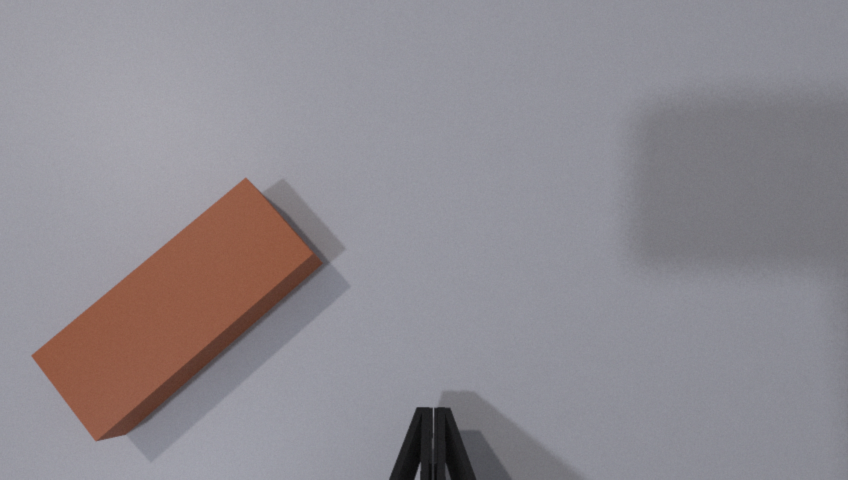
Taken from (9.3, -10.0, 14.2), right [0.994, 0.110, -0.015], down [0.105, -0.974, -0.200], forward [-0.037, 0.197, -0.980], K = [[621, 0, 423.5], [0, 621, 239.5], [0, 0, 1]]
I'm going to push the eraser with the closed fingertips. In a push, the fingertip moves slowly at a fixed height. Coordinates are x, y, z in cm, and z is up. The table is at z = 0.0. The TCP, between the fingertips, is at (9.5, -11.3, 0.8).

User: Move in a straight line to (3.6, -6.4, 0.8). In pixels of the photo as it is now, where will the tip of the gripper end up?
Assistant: (200, 180)

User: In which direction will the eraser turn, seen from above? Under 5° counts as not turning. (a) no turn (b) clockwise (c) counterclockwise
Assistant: c
